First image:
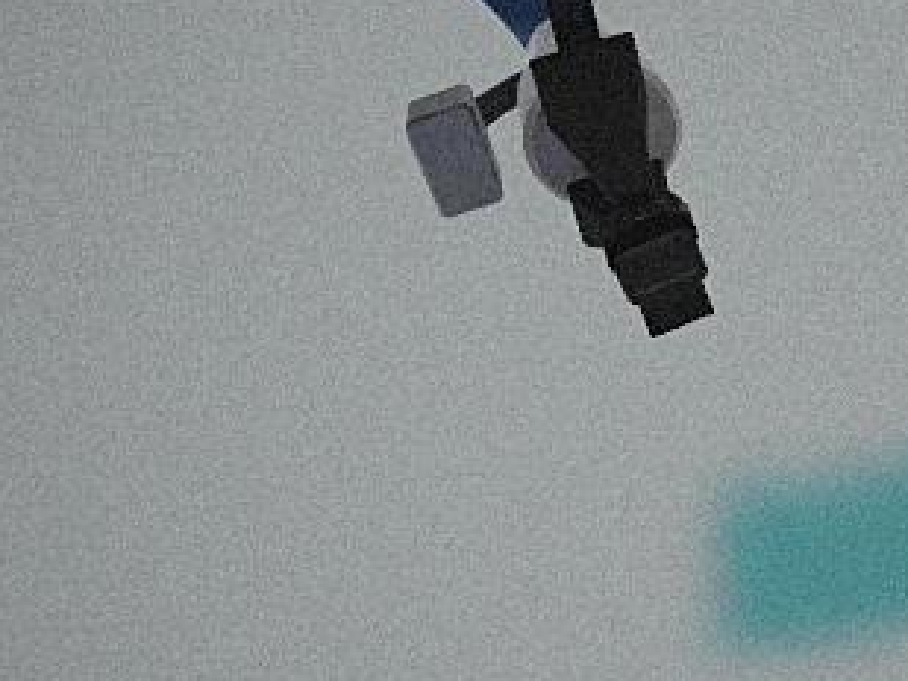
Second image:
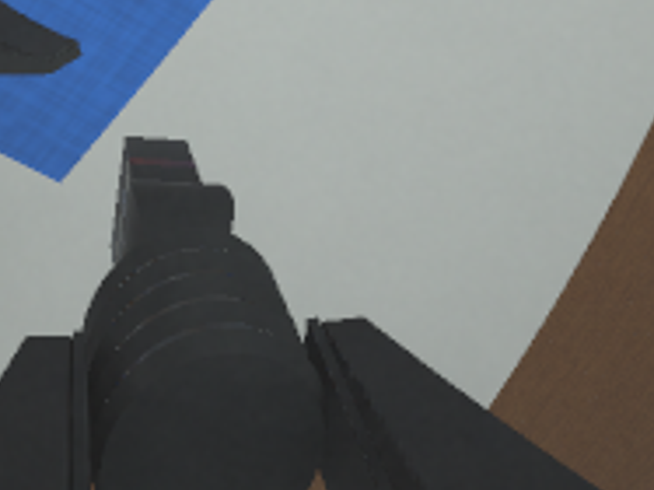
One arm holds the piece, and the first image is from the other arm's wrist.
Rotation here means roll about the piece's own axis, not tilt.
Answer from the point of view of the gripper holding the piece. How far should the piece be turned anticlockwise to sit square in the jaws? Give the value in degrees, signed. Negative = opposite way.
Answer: 7

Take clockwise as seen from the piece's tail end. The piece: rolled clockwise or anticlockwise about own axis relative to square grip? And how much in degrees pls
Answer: clockwise, 7 degrees

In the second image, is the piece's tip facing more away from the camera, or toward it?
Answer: away

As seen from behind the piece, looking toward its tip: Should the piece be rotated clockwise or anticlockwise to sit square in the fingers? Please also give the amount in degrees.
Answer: anticlockwise, 7 degrees

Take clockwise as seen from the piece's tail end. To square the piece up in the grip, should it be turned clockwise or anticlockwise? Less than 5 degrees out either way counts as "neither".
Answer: anticlockwise

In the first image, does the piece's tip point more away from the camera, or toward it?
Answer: toward
